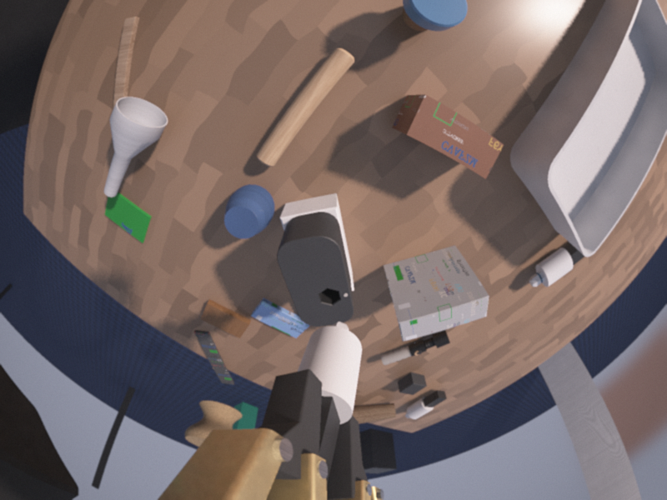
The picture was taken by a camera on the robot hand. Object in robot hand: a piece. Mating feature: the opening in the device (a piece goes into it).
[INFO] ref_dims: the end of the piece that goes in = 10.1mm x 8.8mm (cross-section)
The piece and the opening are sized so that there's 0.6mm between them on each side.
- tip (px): (340, 327)
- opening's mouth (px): (329, 297)
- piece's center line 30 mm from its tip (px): (327, 379)
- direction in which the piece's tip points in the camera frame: [0.19, -0.40, 0.90]
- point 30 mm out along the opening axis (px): (329, 343)
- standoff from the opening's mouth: 22 mm
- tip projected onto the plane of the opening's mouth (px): (339, 295)
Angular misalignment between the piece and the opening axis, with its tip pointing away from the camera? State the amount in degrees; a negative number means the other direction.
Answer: 9
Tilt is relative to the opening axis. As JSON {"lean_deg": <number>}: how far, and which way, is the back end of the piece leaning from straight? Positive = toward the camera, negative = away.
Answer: {"lean_deg": 9}
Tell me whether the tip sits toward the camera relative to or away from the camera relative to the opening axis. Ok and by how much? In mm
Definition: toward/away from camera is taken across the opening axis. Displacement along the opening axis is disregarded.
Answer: toward, 1 mm
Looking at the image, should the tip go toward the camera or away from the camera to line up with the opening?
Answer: away
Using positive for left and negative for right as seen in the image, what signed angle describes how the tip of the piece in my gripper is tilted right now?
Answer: -10°
